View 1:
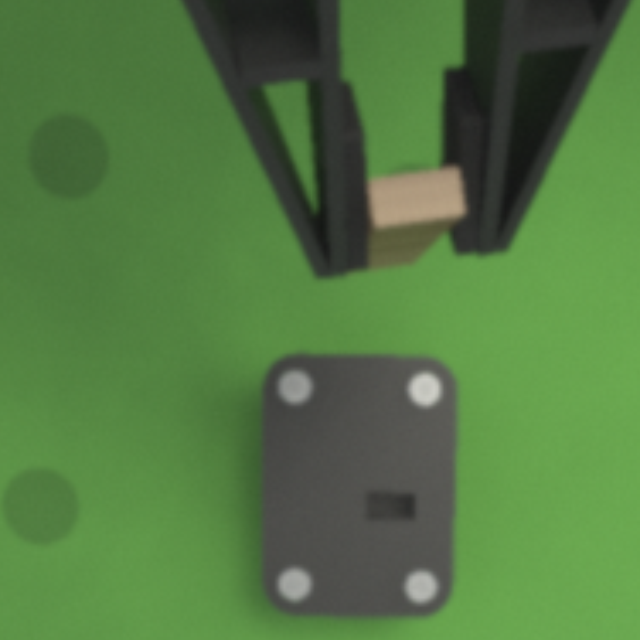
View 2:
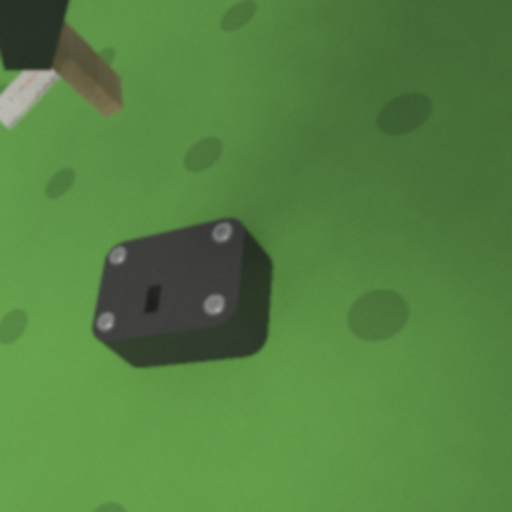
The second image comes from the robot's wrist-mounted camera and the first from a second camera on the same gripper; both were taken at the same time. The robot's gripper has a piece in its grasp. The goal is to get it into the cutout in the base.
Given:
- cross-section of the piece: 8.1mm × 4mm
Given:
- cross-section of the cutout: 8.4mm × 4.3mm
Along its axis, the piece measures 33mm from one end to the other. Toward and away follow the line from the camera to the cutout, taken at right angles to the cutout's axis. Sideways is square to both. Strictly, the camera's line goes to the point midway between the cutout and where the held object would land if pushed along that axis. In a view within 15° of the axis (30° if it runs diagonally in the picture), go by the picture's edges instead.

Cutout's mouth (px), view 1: [390, 505]
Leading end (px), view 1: [377, 251]
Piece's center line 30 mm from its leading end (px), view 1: [412, 202]
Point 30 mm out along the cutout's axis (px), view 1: [388, 514]
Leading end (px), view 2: [112, 96]
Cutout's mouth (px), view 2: [152, 298]
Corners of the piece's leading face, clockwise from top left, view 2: [103, 85], [120, 75], [123, 108], [105, 118]
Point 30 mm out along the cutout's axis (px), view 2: [88, 239]
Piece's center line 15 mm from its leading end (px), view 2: [63, 49]
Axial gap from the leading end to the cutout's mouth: 66 mm
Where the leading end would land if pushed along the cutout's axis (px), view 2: [265, 275]
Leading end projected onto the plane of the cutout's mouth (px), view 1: [385, 313]
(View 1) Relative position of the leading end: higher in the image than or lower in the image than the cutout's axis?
Higher
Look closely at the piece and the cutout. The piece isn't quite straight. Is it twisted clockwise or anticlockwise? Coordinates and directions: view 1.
anticlockwise
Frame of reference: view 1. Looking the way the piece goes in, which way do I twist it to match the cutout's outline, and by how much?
Clockwise, 10°
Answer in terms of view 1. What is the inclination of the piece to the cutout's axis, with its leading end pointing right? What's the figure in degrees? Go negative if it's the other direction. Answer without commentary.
-7
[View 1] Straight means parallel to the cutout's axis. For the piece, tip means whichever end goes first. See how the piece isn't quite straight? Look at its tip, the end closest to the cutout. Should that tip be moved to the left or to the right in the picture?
Right
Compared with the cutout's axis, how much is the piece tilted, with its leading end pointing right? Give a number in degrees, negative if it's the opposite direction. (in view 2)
5
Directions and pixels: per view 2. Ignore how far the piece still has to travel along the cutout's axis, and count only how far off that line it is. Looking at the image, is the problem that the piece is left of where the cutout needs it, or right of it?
It's right of it.
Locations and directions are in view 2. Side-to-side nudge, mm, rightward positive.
-24 mm
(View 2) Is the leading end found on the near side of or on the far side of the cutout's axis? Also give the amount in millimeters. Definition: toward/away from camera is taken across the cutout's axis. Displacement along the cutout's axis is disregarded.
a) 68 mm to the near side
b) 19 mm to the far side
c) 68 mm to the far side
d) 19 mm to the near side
d
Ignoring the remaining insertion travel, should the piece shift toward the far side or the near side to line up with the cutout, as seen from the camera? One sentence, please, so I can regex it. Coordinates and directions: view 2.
It should shift toward the far side.
